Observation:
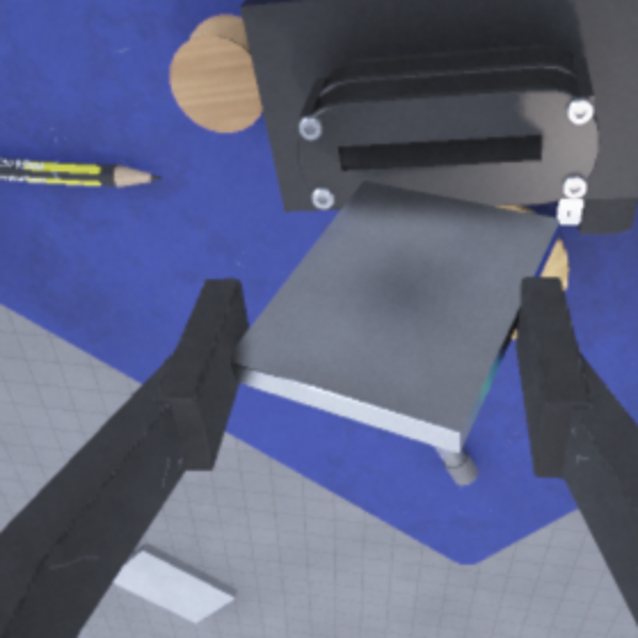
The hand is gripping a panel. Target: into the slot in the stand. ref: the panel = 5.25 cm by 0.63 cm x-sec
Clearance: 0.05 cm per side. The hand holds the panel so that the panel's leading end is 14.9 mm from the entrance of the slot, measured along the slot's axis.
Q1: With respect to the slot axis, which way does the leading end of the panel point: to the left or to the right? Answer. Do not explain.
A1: right

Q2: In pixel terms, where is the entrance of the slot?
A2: (438, 153)

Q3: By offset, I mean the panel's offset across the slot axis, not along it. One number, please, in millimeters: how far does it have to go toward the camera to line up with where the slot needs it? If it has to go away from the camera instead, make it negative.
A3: +7.3 mm

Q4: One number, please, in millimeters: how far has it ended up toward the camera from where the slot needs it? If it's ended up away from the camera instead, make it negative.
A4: -7.3 mm

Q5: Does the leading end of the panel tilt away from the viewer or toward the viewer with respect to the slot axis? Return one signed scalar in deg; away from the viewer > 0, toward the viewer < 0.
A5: -7

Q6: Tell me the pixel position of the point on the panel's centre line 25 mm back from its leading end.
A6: (420, 268)

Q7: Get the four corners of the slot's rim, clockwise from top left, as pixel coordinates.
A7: (337, 146), (543, 134), (542, 160), (341, 171)

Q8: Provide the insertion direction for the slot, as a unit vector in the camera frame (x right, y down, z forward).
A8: [0.14, -0.67, 0.73]

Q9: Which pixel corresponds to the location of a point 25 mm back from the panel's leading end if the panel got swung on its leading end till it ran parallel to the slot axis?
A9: (453, 265)

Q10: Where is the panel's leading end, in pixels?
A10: (457, 208)

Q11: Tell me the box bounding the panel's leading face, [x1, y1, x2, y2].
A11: [363, 180, 560, 239]

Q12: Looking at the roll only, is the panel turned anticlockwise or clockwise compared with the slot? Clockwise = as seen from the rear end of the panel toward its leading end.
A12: clockwise

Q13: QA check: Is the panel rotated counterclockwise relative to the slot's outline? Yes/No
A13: No

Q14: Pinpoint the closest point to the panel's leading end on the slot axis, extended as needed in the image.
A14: (434, 181)

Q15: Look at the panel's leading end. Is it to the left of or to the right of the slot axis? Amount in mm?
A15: 6.3 mm right

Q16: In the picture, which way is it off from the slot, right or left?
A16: right

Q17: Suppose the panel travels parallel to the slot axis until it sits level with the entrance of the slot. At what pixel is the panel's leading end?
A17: (459, 180)

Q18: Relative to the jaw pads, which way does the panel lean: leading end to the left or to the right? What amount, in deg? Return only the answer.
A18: 22° right
